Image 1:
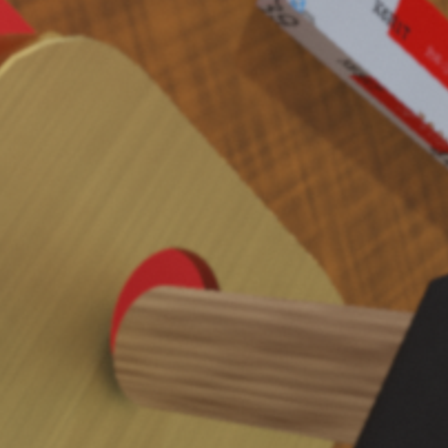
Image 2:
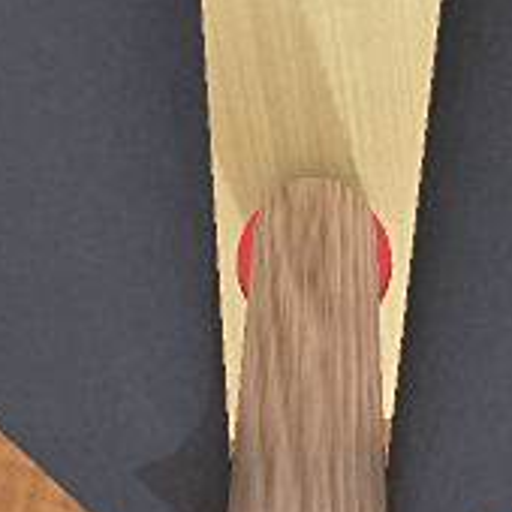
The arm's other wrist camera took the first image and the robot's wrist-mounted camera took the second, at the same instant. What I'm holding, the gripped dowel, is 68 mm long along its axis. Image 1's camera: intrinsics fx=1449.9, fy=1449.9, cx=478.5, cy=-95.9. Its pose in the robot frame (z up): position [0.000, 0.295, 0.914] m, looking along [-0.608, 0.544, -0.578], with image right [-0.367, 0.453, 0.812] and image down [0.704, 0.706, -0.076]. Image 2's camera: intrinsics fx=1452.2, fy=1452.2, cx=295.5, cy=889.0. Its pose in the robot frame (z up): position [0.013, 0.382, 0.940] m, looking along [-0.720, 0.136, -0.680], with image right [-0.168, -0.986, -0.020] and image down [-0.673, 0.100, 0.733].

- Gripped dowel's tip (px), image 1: [159, 346]
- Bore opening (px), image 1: [169, 323]
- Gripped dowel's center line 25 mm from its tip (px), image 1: [344, 373]
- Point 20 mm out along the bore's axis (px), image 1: [312, 342]
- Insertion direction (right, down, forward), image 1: [-0.81, 0.08, 0.58]
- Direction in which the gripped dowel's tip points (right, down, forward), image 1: [-0.81, 0.08, 0.58]
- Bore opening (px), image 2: [314, 266]
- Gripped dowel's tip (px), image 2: [314, 241]
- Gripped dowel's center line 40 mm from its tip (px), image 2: [308, 461]
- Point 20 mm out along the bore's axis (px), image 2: [311, 364]
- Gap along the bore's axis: 1.0 mm
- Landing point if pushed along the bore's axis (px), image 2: [314, 236]
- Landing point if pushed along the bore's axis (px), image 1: [152, 345]

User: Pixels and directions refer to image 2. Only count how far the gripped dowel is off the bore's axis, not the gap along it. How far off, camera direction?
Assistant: 2.9 mm too close to the camera.

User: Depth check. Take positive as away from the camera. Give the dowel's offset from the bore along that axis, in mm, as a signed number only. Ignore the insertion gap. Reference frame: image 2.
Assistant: -2.9
